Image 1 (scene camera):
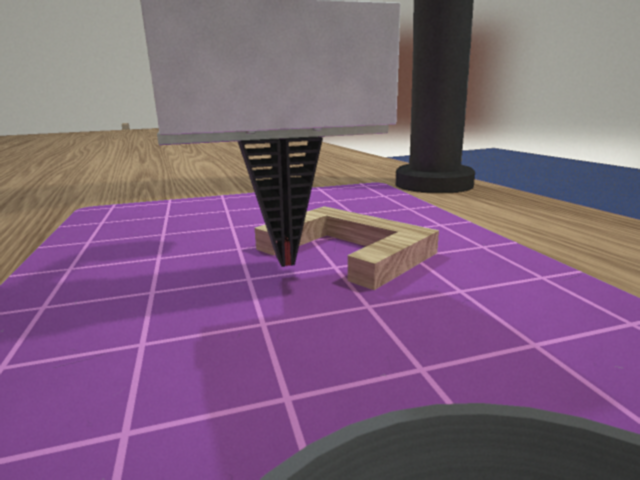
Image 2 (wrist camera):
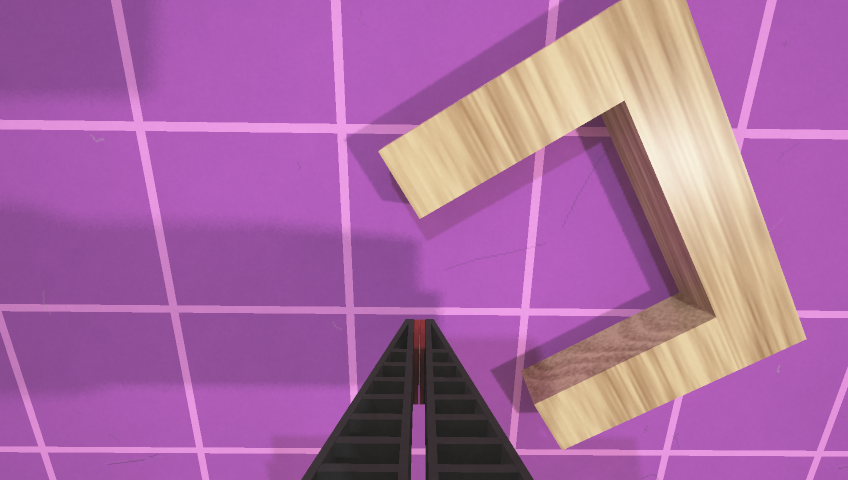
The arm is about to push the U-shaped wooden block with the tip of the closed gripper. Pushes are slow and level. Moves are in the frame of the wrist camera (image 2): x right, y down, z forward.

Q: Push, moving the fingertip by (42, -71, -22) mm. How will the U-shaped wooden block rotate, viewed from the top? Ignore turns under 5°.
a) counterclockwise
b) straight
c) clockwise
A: c

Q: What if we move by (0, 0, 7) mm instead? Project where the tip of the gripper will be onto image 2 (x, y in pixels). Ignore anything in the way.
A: (419, 339)

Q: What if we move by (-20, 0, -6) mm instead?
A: (346, 351)
